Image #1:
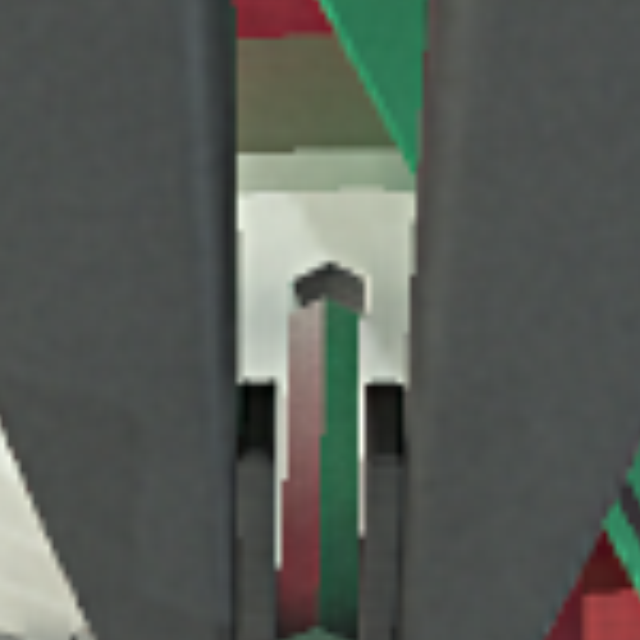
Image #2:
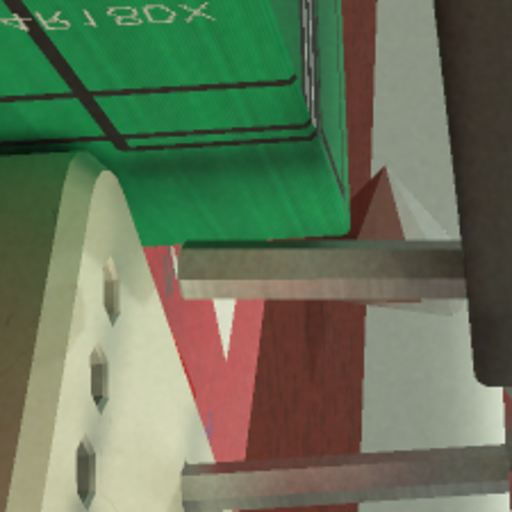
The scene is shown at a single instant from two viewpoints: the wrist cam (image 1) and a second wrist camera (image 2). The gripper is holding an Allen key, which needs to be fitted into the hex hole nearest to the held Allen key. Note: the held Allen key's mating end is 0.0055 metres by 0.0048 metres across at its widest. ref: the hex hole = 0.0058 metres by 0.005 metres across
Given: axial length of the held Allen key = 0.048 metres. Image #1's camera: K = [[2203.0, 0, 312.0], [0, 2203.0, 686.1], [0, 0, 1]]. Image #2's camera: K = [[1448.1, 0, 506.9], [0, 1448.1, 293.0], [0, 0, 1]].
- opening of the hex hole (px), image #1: [330, 298]
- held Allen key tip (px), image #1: [323, 325]
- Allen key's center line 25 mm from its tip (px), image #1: [318, 588]
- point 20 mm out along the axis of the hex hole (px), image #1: [340, 482]
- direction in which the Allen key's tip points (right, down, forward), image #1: [0.02, -0.76, 0.65]
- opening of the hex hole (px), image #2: [111, 291]
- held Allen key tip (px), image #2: [182, 269]
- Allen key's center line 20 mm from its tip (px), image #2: [400, 269]
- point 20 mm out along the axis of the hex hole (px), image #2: [325, 278]
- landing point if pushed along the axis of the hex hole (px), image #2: [102, 274]
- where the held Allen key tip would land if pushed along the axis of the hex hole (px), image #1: [320, 262]
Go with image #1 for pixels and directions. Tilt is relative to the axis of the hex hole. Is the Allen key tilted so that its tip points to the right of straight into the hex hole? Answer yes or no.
yes
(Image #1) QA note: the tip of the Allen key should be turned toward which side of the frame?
Left
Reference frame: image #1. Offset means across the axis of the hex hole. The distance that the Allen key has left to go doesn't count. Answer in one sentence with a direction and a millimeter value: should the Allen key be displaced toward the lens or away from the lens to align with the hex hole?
It should be displaced 3.2 mm away from the lens.
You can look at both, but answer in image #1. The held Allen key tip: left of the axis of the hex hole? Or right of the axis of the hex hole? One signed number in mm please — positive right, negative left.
-0.6
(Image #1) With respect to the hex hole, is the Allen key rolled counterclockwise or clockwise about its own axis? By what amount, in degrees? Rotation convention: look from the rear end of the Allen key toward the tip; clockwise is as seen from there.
clockwise, 2°
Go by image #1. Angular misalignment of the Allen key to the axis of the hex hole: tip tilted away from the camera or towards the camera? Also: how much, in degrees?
towards, 2°
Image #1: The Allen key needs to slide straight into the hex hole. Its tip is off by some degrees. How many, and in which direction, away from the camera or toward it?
2 degrees, toward the camera.
